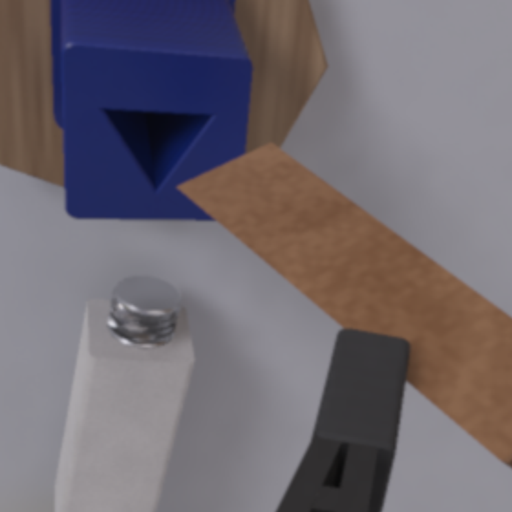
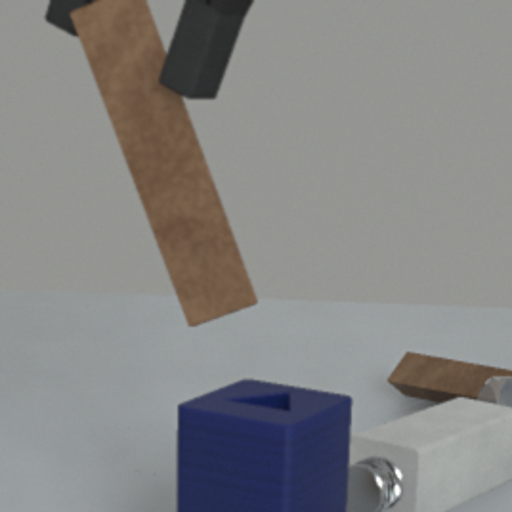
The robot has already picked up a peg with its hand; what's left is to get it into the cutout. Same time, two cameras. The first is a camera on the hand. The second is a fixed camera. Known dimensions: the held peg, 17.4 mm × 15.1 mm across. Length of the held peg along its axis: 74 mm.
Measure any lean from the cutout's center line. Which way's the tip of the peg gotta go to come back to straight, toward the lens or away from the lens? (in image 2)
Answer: Away
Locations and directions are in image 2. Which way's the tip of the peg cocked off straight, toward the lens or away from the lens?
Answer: Toward
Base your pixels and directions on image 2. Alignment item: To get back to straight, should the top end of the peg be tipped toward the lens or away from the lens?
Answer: The top end should be tipped 11° toward the lens.
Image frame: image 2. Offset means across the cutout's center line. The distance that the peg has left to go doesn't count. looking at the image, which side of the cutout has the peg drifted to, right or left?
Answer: left
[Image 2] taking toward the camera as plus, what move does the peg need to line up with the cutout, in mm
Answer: +3.0 mm
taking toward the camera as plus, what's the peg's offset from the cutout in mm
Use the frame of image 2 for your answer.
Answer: -3.0 mm
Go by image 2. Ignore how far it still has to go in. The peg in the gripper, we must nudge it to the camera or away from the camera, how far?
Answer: To the camera, 3.0 mm.
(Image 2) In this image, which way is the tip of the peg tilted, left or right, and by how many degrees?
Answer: Right, 22 degrees
